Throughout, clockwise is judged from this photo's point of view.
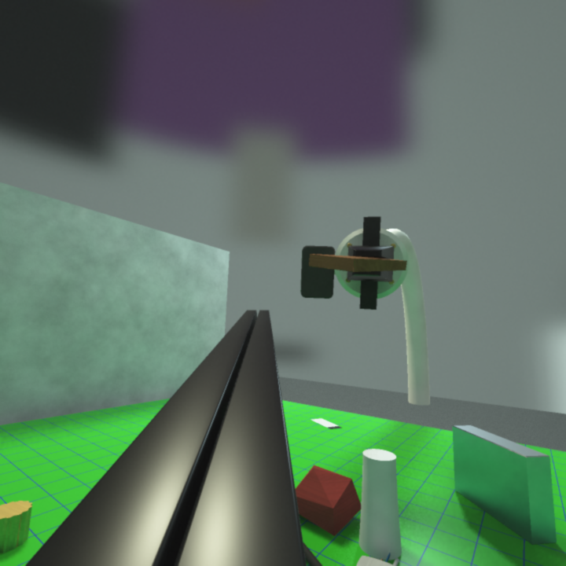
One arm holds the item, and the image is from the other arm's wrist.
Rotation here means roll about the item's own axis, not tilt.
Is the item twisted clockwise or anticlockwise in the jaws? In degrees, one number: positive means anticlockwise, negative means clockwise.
-5
